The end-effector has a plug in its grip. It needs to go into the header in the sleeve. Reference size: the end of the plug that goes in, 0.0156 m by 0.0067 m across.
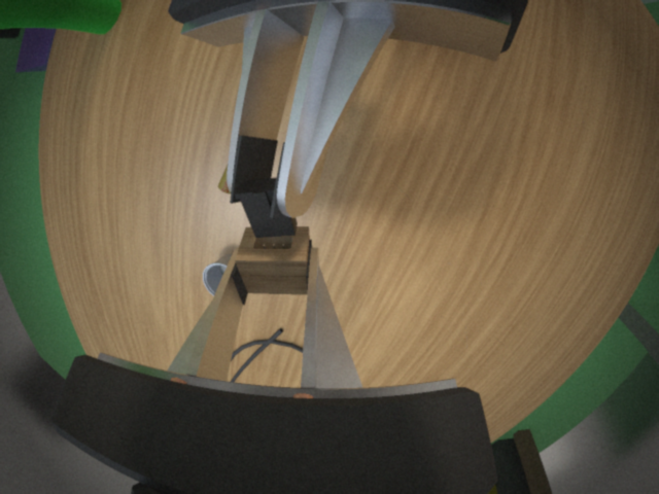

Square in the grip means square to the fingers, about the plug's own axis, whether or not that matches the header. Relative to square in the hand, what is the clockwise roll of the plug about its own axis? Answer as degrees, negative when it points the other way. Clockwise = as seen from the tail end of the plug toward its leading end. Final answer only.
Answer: -27

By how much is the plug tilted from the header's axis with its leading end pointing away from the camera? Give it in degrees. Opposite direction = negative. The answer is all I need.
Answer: +1

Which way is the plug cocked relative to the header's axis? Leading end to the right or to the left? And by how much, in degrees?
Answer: right, 6°

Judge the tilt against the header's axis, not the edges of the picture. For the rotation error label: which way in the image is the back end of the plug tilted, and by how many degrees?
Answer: Left, 6°

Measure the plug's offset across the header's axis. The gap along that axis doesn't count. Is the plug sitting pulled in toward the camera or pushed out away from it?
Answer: Pulled in toward the camera, 5.3 mm.

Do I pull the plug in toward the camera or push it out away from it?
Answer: Push it out away from the camera, 5.3 mm.

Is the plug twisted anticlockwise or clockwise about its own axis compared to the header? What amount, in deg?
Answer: clockwise, 1°
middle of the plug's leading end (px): (276, 230)
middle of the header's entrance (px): (273, 242)
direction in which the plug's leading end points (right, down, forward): [0.10, 0.66, 0.75]
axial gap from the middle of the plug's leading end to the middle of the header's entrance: 10.7 mm
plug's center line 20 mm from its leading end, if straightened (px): (268, 185)
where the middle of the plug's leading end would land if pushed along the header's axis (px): (280, 250)
